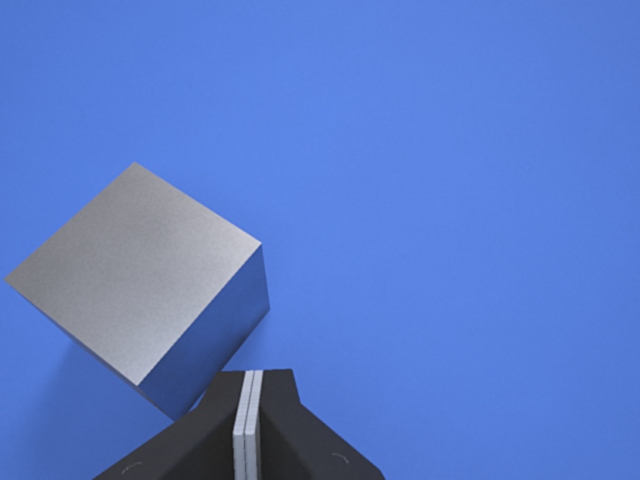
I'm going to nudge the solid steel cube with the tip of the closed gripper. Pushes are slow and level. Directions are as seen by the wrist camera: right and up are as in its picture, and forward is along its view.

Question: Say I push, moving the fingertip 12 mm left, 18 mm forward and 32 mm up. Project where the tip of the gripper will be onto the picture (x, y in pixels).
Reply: [223, 291]

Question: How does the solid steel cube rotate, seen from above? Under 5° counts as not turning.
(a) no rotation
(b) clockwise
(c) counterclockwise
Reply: c

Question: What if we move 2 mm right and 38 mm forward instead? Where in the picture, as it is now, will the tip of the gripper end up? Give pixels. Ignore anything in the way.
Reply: [273, 375]

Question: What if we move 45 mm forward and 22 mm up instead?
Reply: [270, 310]

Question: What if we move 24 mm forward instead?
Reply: [264, 386]

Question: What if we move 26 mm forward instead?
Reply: [265, 384]

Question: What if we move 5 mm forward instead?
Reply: [257, 404]

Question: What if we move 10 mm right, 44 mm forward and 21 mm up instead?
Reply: [296, 313]

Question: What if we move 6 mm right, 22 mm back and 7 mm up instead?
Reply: [268, 408]

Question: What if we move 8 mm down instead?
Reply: [256, 436]
